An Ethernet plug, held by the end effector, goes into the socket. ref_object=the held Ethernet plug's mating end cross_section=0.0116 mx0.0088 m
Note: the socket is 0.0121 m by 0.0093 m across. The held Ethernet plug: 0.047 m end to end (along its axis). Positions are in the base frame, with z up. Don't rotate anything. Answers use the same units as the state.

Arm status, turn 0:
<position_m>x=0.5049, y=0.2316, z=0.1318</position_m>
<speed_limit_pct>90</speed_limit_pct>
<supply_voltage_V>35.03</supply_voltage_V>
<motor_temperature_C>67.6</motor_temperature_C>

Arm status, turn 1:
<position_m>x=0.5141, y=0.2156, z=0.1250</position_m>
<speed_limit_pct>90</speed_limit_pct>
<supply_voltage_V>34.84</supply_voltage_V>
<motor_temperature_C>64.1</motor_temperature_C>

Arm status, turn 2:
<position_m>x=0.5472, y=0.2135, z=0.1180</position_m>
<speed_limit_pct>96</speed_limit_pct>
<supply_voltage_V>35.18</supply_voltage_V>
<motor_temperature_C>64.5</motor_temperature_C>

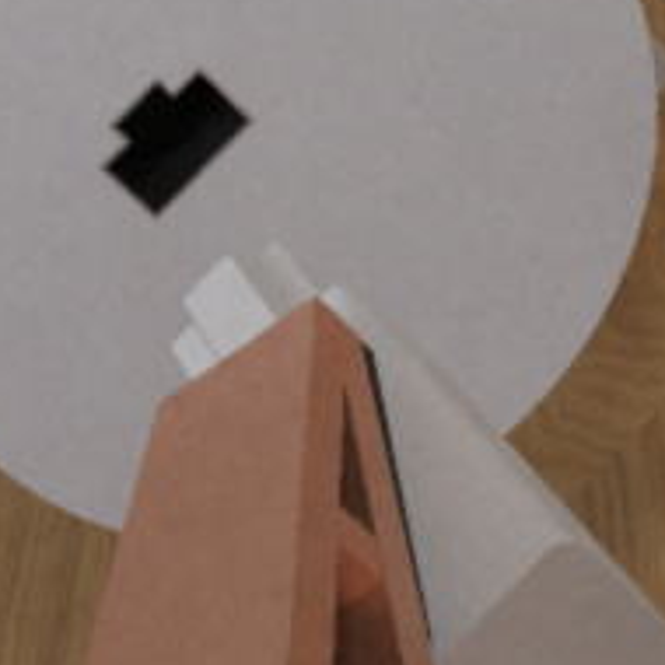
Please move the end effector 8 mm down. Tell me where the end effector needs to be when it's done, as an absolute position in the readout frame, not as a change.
x=0.5472, y=0.2135, z=0.1100

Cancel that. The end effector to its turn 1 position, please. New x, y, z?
x=0.5141, y=0.2156, z=0.1250
